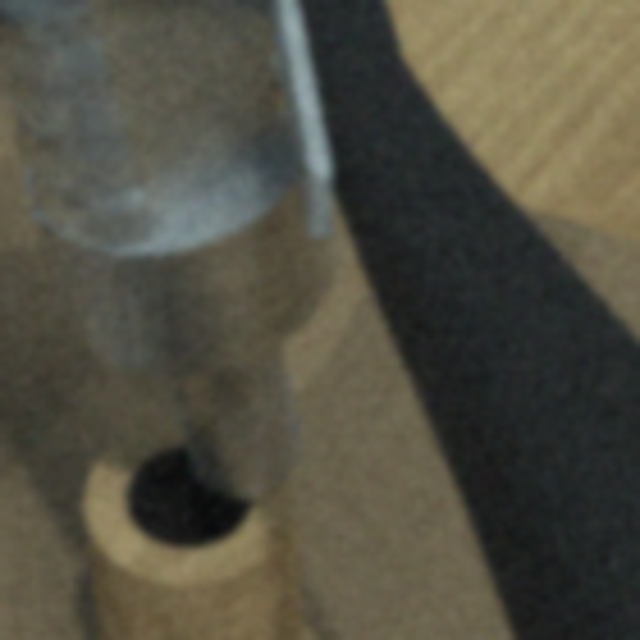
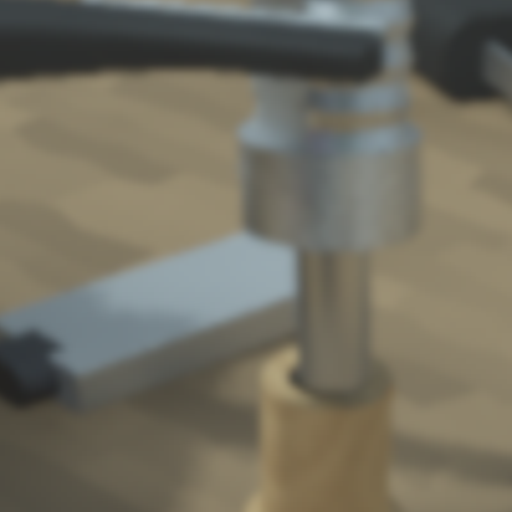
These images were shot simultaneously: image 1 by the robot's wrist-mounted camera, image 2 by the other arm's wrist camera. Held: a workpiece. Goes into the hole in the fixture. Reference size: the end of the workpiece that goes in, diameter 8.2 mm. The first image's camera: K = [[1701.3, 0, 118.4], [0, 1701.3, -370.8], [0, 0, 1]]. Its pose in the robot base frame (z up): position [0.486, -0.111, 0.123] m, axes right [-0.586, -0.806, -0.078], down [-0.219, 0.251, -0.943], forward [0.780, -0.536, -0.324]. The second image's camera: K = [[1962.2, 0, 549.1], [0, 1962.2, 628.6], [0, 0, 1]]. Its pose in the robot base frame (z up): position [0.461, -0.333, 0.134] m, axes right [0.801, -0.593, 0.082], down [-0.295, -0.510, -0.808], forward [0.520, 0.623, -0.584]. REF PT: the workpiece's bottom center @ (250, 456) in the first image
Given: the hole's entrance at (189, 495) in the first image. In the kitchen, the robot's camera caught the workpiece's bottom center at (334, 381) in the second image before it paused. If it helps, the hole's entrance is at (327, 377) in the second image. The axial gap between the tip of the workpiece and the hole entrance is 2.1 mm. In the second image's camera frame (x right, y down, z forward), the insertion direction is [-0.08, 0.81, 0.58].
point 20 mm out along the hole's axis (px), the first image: (170, 265)
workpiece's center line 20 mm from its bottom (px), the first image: (193, 238)
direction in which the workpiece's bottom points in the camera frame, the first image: [0.22, 0.91, 0.35]
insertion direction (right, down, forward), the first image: [0.08, 0.94, 0.32]
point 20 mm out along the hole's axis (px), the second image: (330, 213)
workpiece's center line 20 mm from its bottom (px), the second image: (332, 203)
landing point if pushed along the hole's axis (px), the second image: (333, 397)
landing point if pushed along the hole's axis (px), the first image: (251, 479)
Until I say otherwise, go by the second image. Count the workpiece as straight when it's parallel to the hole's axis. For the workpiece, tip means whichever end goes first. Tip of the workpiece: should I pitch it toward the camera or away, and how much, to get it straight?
Away, 8°
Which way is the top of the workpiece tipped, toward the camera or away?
away
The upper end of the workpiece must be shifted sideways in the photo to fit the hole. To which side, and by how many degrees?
Right, 2°
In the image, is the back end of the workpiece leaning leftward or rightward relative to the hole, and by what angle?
Leftward, 2°
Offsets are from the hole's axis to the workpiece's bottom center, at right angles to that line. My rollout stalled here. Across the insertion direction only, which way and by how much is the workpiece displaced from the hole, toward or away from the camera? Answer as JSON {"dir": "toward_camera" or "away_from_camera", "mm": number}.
{"dir": "toward_camera", "mm": 4.6}
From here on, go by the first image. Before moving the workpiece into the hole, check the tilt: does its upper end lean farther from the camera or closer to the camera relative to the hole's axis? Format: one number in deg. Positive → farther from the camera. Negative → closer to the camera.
-2
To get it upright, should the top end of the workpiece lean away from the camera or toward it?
away
